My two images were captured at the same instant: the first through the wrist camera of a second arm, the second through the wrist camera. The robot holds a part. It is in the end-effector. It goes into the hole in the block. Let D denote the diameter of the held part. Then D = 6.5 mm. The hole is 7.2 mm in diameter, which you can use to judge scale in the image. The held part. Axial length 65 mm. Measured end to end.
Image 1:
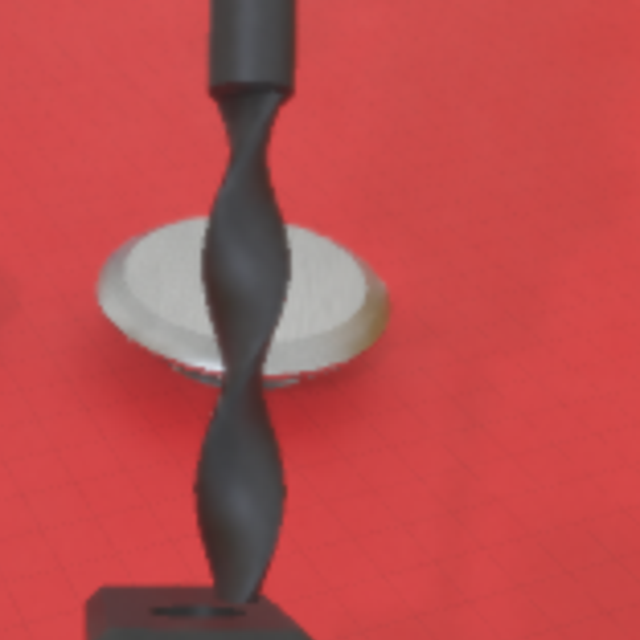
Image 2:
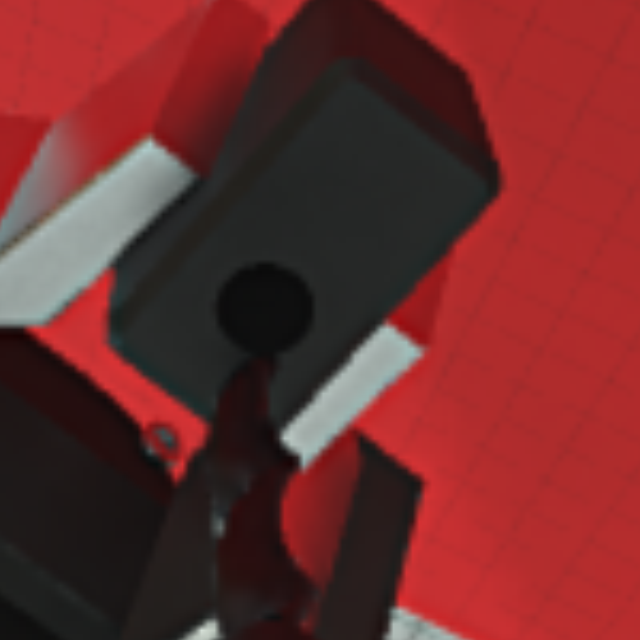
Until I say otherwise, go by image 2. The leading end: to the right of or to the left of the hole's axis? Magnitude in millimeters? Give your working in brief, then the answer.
Leading end at x=246, y=385, hole at x=264, y=309
Gap along the axis ≈ 1.5 mm
Pushed straight in, it lands at x=246, y=376
Its miss has a component of 19.1 px left
Scale that way ≈ 13.72 px/mm
Offset = 19.1 / 13.72 = 1.4 mm
Answer: 1.4 mm left
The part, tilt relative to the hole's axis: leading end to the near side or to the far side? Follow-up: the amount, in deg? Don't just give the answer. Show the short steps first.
Leading end at x=246, y=385
30 mm back along its center line: x=267, y=609
If it were straight, that would be at x=246, y=607
The difference has a component of 2.1 px to the far side
At about 15.11 px/mm, that's 2.1 / 15.11 = 0.1 mm
Its tail end leans asin(0.1 / 30) = 0° that way
Answer: 0 degrees
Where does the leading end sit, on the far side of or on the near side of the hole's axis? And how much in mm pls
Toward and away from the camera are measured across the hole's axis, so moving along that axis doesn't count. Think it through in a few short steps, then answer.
Image 2: leading end at x=246, y=385, hole at x=264, y=309
Image 1: leading end at x=236, y=599, hole at x=197, y=611
Let g be the gap along the axis, d the offset away from image 2's camera, and s the offset to the right in image 2
s ≈ -1.4 mm
In image 2 it looks 5.4 mm out along the axis: 0.4 g + 0.92 d + 0.01 s = 5.4
In image 1 it looks 0.9 mm out along the axis: 0.99 g - 0.09 d + 0.09 s = 0.9
Solving: g = 1.5 mm, d = 5.2 mm
Answer: 5.2 mm to the far side
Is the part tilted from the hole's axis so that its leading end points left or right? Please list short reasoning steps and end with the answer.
Leading end at x=246, y=385
30 mm back along its center line: x=267, y=609
If it were straight, that would be at x=246, y=607
The difference has a component of 20.1 px right
At about 16.84 px/mm, that's 20.1 / 16.84 = 1.2 mm
Its tail end leans asin(1.2 / 30) = 2° that way, so its leading end points left
Answer: left
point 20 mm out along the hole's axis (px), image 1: x=197, y=339
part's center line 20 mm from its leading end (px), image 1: x=244, y=315
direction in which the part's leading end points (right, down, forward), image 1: [-0.04, 0.99, -0.14]
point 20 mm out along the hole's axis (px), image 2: x=267, y=436
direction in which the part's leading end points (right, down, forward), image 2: [0.01, -0.24, 0.97]
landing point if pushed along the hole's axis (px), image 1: x=237, y=620
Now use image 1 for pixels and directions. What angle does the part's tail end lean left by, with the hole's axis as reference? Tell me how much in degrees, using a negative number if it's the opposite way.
-2
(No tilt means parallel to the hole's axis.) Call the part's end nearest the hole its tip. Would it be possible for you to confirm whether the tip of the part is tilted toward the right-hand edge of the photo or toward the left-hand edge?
It is tilted toward the left-hand edge.
